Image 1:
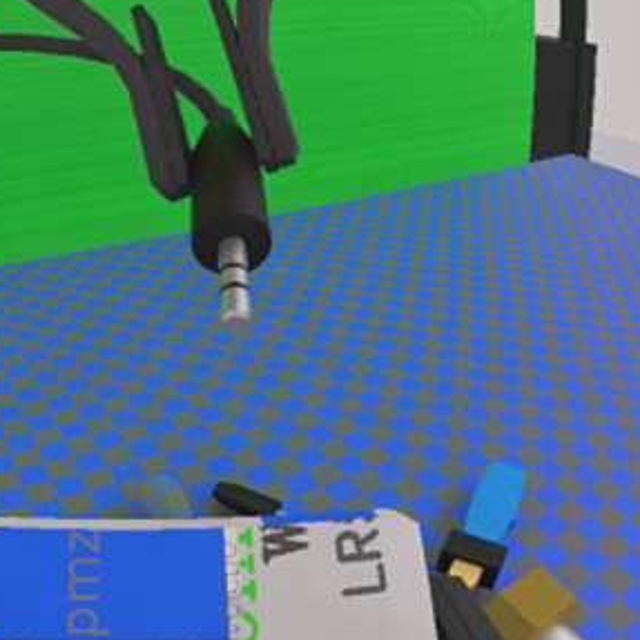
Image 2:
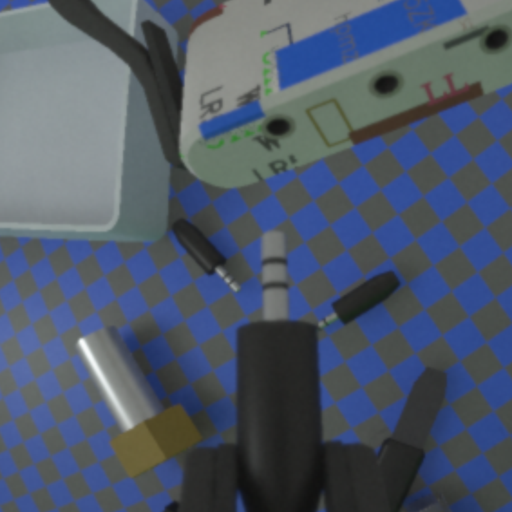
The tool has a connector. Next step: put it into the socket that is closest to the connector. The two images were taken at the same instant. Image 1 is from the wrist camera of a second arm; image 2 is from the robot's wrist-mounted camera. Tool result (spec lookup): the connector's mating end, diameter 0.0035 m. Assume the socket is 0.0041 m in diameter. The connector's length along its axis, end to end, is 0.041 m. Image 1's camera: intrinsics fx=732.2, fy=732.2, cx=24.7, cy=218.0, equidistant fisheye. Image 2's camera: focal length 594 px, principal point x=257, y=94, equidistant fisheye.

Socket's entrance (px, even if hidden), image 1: x=242, y=532
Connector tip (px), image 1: x=236, y=323
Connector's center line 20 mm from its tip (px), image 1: x=229, y=216
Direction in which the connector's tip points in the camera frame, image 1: [-0.18, 0.61, -0.78]
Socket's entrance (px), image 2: x=278, y=127
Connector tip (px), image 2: x=273, y=233
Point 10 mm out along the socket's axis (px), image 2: x=282, y=171
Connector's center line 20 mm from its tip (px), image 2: x=277, y=375
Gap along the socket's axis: 2.4 cm
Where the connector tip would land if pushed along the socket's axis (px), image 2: x=265, y=117
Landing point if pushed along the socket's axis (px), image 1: x=259, y=521

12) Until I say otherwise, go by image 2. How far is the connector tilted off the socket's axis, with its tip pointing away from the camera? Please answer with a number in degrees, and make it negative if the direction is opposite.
-10.9

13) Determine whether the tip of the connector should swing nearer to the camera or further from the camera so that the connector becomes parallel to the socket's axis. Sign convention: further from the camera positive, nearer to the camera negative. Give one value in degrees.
10.9

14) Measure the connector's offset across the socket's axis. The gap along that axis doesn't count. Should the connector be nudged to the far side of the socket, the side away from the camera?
Yes

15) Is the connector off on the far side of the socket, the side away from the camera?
No

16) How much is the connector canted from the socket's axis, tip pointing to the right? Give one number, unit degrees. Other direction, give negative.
2.5

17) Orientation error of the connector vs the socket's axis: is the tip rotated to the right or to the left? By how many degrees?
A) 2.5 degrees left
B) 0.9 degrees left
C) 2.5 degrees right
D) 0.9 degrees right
C

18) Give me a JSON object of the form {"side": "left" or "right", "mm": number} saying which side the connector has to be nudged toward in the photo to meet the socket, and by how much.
{"side": "right", "mm": 2}

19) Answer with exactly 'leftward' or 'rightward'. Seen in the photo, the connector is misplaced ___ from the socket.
leftward
